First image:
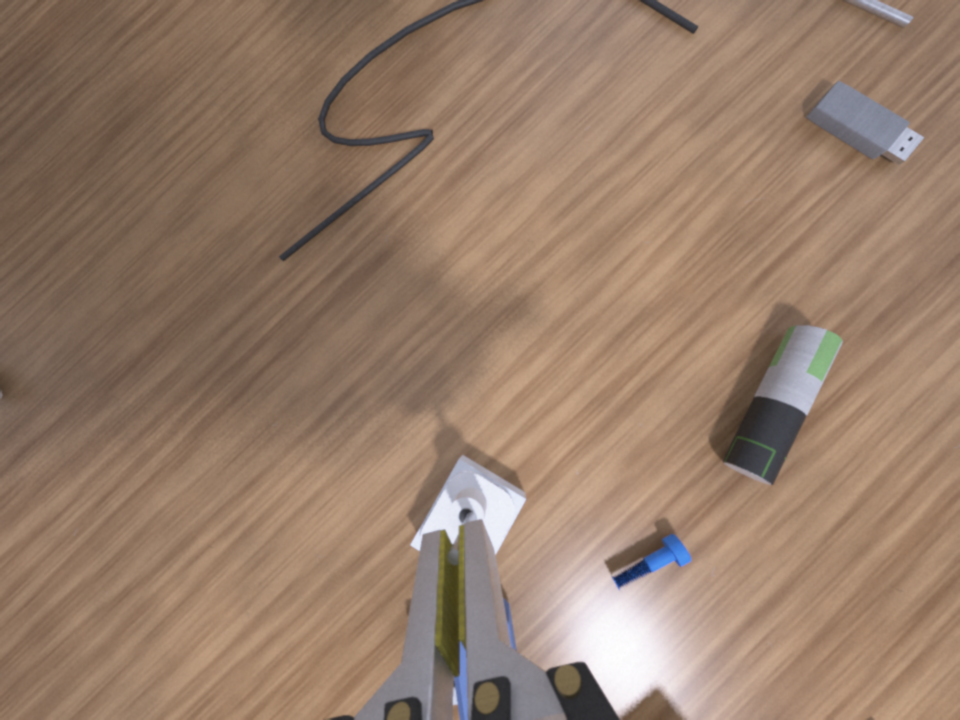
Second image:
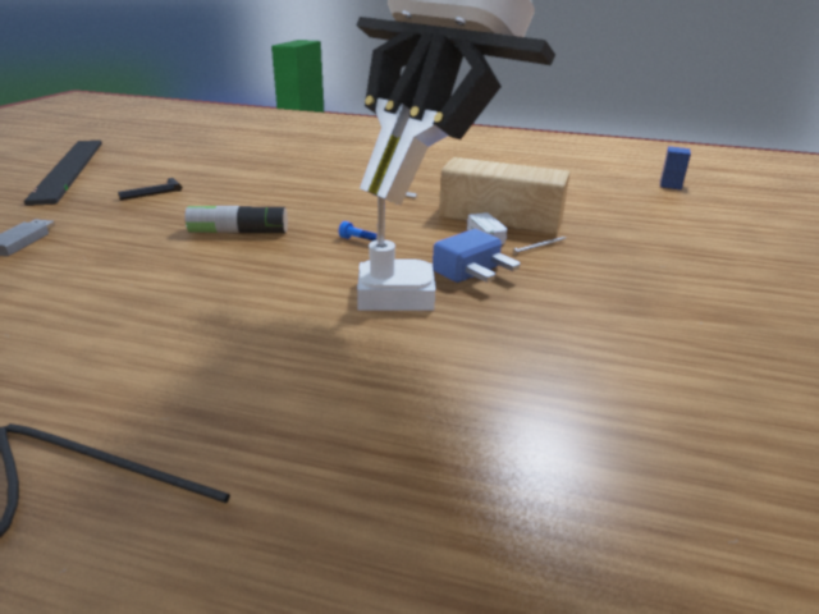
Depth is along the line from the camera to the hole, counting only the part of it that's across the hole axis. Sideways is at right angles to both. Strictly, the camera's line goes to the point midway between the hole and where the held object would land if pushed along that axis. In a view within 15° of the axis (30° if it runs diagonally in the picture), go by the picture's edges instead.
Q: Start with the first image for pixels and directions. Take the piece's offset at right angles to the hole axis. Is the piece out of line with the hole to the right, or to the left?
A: right
